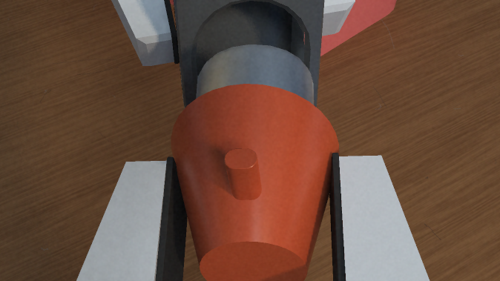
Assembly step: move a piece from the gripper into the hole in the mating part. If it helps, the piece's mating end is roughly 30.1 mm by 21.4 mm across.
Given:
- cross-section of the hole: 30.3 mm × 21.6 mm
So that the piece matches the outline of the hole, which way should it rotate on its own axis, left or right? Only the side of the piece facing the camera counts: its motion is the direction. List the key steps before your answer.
Across its leading end, its midline runs from (204,95) to (310,92)
Matched to the hole, that would run from (204,92) to (310,95)
So it's rolled about 5° left
Answer: right

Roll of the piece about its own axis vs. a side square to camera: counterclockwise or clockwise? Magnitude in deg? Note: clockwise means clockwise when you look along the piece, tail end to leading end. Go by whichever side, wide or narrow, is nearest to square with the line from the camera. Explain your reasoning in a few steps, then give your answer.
Across its leading end, its midline runs from (204,95) to (310,92)
Square to the camera, that would run from (204,93) to (310,95)
So it's rolled about 5° counterclockwise
Answer: counterclockwise, 5°

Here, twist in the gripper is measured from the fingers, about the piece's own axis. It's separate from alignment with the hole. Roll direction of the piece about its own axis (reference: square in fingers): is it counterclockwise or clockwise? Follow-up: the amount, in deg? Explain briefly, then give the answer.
Across its leading end, its midline runs from (204,95) to (310,92)
Square in the fingers, that would run from (204,95) to (310,92)
So it's rolled about 0°
Answer: 0°

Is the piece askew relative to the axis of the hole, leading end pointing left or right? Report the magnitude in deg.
right, 13°

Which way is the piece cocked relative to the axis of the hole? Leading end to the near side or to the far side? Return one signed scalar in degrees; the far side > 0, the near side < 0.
-18

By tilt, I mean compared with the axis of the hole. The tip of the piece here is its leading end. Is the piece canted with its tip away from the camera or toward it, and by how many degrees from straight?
Tip toward the camera, 18°

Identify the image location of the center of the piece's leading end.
(257,94)

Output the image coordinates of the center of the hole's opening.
(251,74)

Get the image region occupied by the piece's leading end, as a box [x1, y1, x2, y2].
[201, 44, 310, 134]

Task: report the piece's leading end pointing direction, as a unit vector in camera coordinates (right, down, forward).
[0.01, -0.88, 0.47]

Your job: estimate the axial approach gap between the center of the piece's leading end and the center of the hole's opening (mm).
7.4 mm

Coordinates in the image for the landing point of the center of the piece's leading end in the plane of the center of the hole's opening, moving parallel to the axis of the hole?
(251,73)

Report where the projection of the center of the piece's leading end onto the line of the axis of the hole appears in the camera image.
(257,94)
